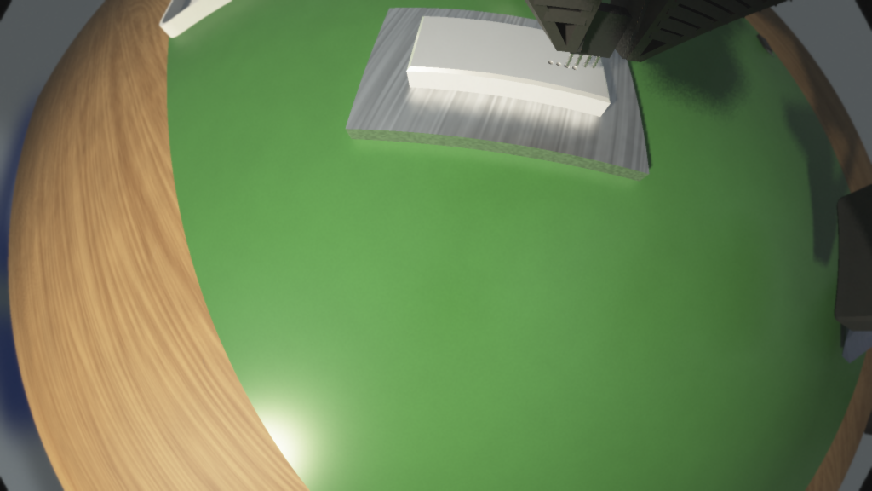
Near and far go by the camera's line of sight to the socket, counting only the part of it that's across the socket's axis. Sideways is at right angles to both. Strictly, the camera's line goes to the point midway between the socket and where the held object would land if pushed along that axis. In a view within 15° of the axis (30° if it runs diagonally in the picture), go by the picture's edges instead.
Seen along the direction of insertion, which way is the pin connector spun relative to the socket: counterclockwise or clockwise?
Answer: It's spun counterclockwise.

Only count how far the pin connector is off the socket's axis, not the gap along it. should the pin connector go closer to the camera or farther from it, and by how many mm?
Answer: farther from the camera, 8.2 mm

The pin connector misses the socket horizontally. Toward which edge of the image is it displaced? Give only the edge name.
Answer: right

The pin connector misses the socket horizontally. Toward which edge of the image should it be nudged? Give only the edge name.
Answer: left
